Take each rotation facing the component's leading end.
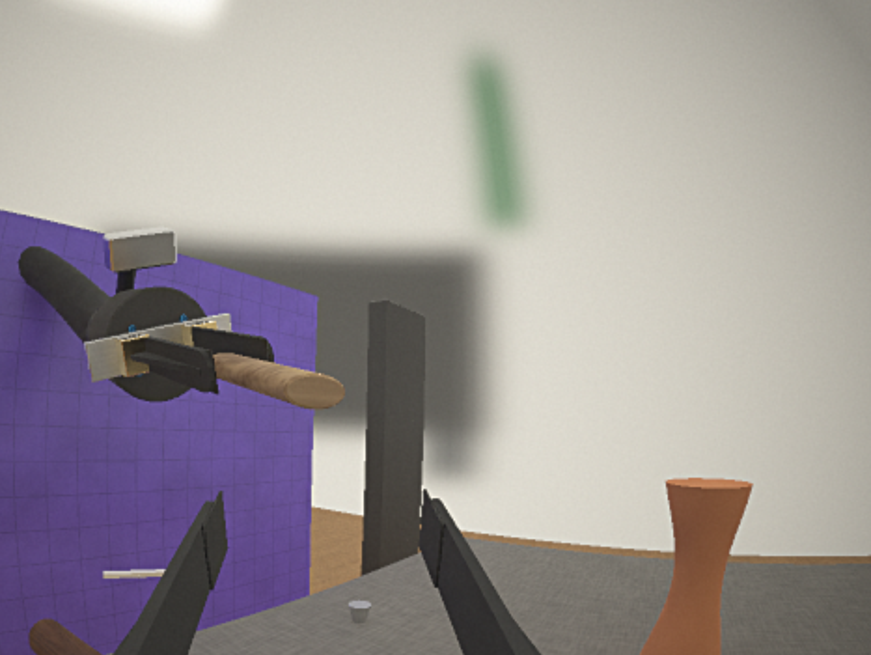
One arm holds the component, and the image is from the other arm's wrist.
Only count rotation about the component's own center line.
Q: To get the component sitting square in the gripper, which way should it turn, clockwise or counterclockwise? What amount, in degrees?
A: Counterclockwise, 17.9 degrees
